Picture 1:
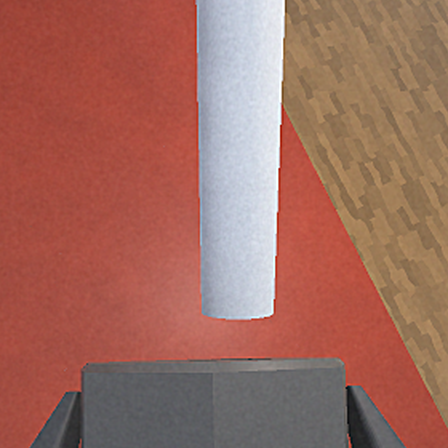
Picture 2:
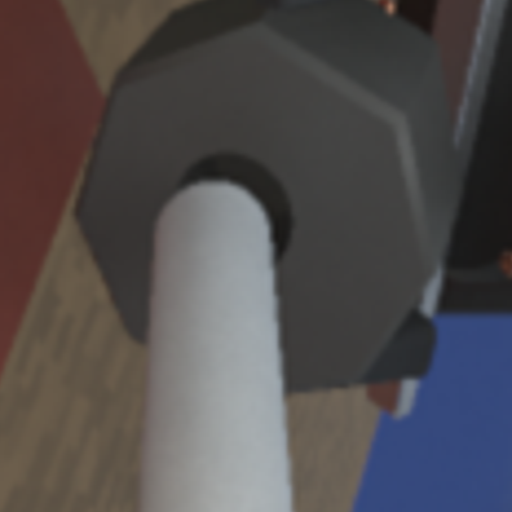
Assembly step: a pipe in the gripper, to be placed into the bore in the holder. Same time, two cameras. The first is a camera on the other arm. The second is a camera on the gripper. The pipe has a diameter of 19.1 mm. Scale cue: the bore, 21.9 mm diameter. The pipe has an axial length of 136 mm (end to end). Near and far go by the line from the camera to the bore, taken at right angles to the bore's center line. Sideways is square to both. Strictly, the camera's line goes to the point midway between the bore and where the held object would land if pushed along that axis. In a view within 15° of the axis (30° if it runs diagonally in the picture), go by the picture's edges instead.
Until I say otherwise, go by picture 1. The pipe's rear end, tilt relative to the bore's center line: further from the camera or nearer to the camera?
Nearer
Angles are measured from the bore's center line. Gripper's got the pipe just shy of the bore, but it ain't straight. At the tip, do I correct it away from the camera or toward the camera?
Toward
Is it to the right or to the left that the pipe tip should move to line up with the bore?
Left
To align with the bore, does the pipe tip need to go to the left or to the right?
Left
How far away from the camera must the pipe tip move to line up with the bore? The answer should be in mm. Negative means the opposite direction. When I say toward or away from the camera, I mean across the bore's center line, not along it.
0
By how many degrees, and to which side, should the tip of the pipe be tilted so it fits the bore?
2° to the right
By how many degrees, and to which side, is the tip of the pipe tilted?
2° to the left
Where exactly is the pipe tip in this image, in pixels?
(237, 312)
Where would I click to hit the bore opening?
(229, 359)
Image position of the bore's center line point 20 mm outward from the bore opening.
(227, 285)
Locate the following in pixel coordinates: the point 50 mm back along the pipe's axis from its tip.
(239, 99)
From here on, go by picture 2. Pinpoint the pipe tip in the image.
(212, 241)
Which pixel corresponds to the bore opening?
(232, 218)
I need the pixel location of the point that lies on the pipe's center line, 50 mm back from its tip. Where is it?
(213, 431)
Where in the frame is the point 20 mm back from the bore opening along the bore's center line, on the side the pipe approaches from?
(197, 277)
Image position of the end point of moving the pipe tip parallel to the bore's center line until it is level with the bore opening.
(233, 205)
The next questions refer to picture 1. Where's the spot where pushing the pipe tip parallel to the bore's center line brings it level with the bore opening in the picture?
(238, 359)
